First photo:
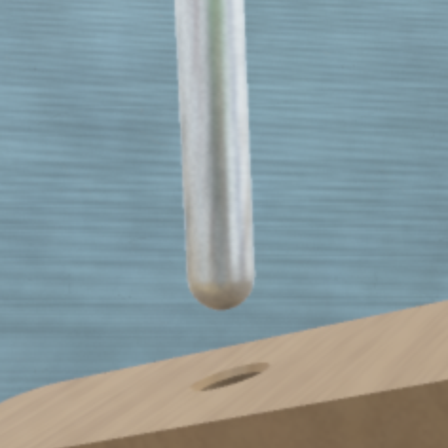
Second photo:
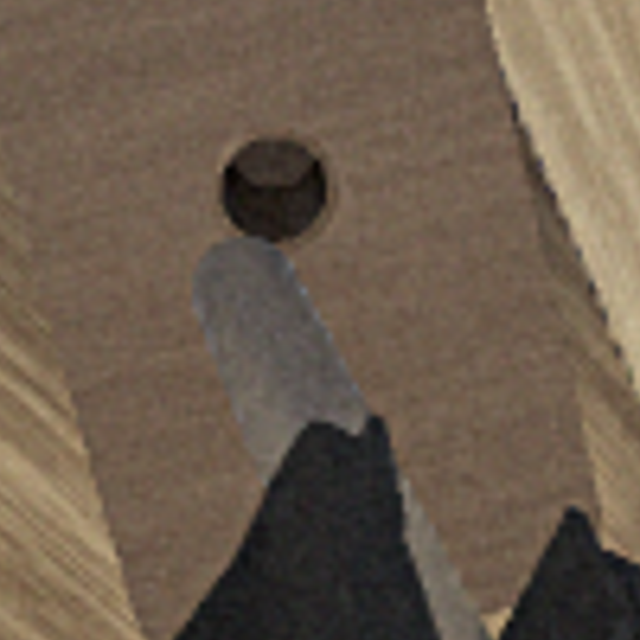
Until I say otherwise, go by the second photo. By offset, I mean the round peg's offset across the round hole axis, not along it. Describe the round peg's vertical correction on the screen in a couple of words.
Move it up
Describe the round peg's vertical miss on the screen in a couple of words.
Too far down
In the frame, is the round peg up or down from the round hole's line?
It's down from the line in the frame.
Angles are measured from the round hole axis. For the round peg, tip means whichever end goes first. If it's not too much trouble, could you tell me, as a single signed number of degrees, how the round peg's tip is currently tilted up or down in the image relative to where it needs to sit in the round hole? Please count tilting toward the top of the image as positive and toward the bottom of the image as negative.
+10°
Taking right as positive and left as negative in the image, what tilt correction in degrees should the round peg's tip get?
10°
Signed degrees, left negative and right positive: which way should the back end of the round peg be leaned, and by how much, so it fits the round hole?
-10°
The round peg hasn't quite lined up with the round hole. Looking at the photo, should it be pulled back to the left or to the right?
It should be pulled back to the right.
